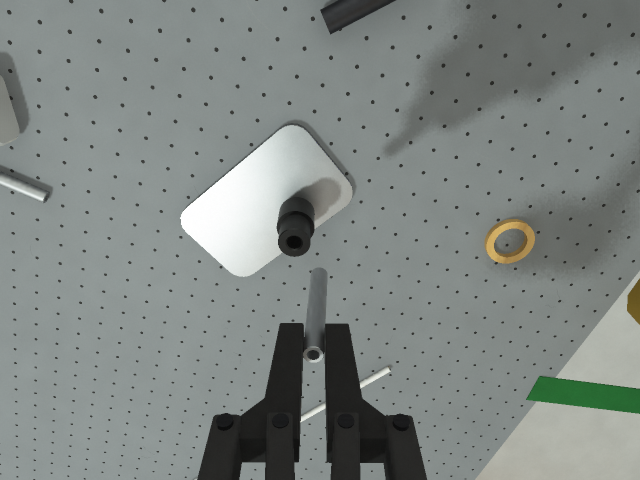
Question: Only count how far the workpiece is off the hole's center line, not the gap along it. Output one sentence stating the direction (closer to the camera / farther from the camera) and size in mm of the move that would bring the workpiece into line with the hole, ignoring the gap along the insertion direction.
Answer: Move it 6.1 mm farther from the camera.
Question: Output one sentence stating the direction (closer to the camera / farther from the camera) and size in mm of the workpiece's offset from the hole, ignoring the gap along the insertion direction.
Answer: The workpiece is 6.1 mm closer to the camera.
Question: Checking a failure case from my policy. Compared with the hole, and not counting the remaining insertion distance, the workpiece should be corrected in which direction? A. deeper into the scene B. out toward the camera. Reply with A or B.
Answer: A
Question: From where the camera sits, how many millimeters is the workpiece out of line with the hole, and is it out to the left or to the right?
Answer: 12.7 mm, to the right
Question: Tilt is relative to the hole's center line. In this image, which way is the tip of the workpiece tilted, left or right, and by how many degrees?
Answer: Right, 3 degrees
